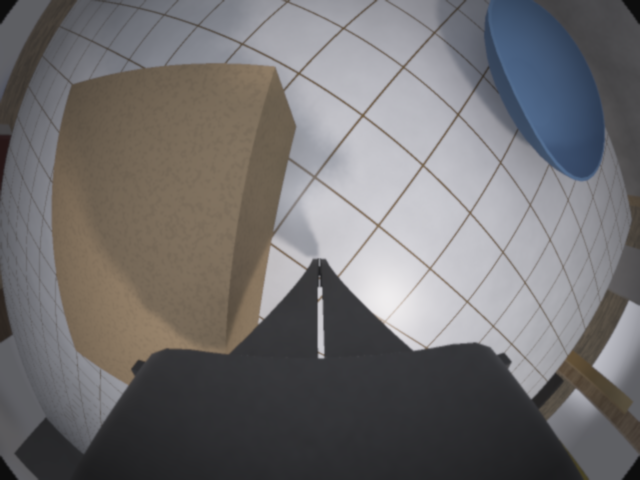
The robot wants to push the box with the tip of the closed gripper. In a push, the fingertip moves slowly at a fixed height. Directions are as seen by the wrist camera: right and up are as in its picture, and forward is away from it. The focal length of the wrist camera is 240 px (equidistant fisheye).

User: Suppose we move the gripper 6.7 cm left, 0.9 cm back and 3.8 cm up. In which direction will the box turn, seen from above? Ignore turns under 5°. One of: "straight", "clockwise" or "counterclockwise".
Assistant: counterclockwise

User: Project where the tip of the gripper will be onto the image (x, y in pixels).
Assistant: (219, 206)

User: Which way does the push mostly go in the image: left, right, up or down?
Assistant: left

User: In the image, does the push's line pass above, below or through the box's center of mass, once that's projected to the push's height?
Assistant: Above it
